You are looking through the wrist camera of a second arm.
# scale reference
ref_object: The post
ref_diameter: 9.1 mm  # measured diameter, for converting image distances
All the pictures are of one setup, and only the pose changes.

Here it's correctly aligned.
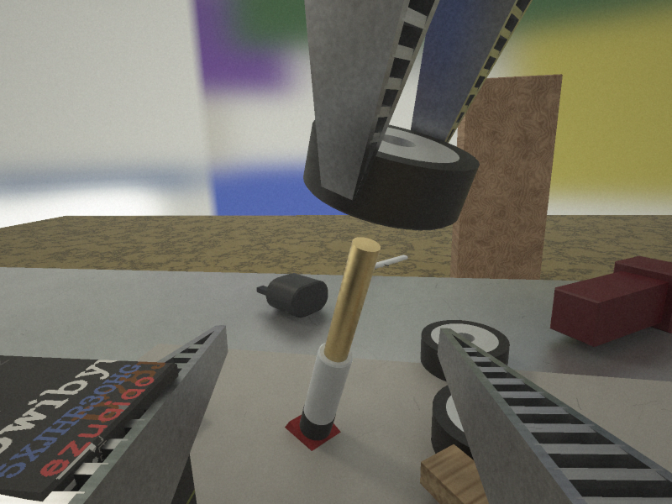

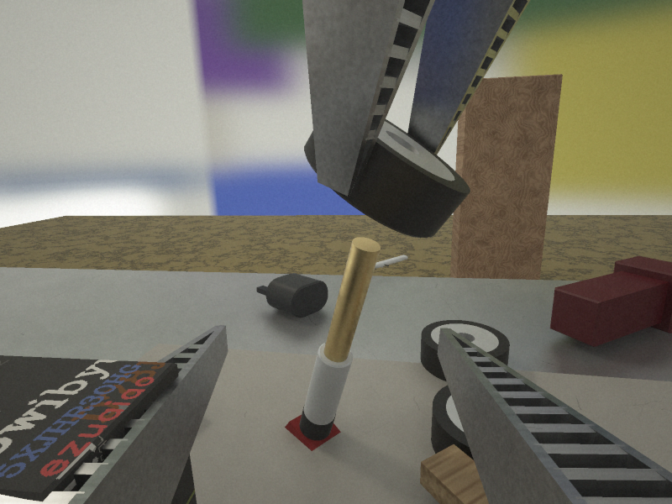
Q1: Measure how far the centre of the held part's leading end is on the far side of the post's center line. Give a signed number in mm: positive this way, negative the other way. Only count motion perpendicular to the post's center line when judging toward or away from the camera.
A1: 1.9

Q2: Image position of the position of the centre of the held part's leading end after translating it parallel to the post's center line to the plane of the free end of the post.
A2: [357, 239]

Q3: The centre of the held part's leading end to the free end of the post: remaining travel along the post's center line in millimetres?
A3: 17.1 mm

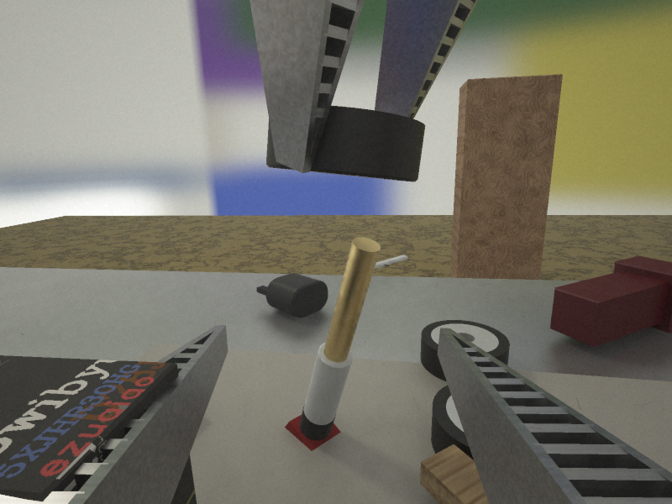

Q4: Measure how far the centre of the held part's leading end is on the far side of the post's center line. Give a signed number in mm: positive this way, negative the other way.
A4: 6.4

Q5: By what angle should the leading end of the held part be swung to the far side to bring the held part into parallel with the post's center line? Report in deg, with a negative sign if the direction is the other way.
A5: 17

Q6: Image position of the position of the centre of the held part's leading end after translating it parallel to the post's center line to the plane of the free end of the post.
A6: [330, 226]

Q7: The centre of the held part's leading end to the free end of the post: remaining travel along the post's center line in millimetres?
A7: 17.7 mm

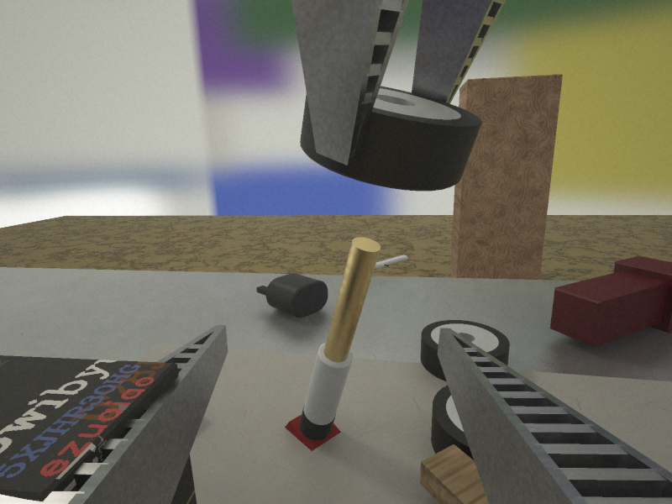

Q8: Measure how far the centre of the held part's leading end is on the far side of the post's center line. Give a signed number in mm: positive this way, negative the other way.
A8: 1.5

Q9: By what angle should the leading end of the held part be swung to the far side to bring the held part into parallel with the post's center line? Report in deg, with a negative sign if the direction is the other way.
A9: -2

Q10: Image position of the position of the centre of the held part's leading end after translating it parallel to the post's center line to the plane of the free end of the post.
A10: [358, 239]

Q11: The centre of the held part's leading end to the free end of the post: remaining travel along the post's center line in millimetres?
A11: 26.3 mm

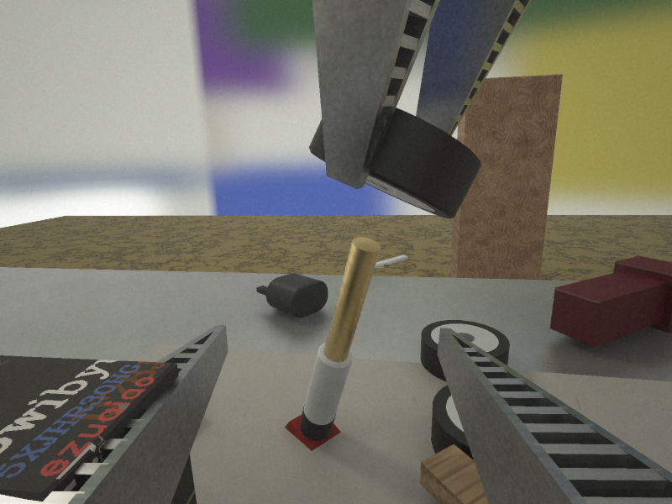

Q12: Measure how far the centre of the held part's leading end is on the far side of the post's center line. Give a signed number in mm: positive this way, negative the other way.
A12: 0.4

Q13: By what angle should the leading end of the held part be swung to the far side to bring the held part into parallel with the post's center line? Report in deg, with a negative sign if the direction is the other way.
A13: 21

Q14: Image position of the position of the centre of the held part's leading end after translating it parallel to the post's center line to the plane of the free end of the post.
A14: [363, 242]

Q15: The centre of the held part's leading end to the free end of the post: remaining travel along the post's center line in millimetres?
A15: 19.0 mm

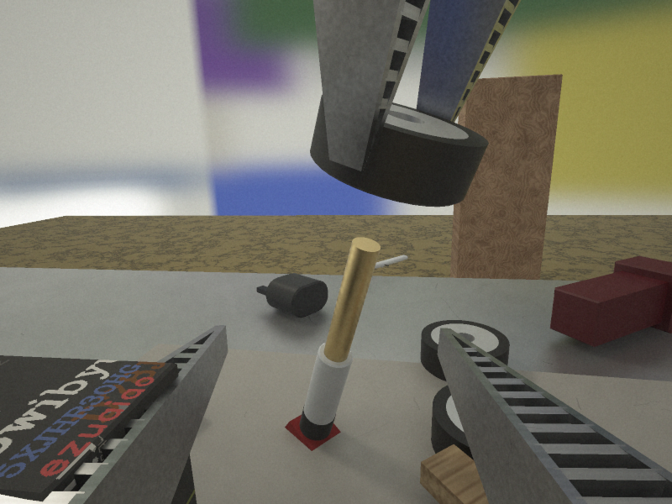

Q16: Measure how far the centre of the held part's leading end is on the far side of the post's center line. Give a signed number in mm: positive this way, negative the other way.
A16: 2.3

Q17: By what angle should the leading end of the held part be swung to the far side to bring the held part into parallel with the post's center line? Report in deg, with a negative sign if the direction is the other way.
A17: -1

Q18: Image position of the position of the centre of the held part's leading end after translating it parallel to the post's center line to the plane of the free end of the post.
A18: [367, 241]

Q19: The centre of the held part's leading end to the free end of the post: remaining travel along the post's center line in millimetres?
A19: 22.8 mm

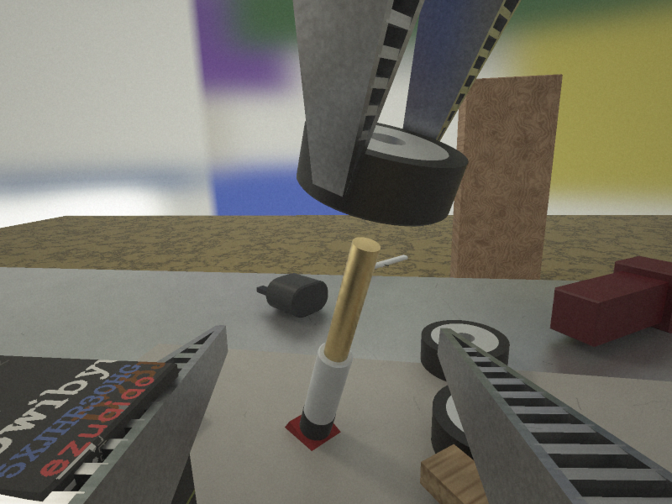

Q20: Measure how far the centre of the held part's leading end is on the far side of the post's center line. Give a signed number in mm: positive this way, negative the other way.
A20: 2.0

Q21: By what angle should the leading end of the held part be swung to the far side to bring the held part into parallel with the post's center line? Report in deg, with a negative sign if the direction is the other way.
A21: 0

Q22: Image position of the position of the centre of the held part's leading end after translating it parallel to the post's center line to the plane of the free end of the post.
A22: [359, 239]

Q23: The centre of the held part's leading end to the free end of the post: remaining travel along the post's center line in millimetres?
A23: 16.2 mm

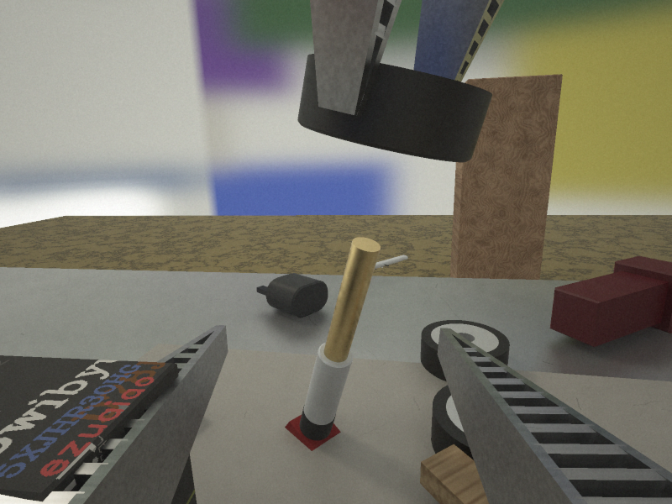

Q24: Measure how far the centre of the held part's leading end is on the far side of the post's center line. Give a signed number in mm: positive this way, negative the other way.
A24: -3.7

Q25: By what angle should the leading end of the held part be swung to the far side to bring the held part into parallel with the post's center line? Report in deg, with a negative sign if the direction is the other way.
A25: 7

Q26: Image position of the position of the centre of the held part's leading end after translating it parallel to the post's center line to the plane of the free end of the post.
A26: [354, 246]

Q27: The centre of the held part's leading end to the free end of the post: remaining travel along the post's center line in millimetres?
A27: 32.1 mm
